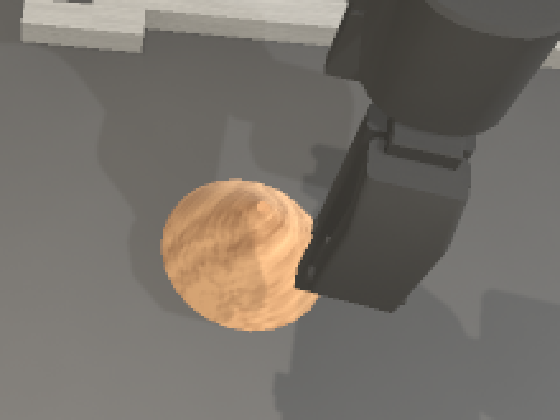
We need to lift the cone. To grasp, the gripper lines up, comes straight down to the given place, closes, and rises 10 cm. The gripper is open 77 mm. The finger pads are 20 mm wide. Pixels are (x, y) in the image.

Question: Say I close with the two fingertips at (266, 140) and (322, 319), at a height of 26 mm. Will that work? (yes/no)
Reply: no
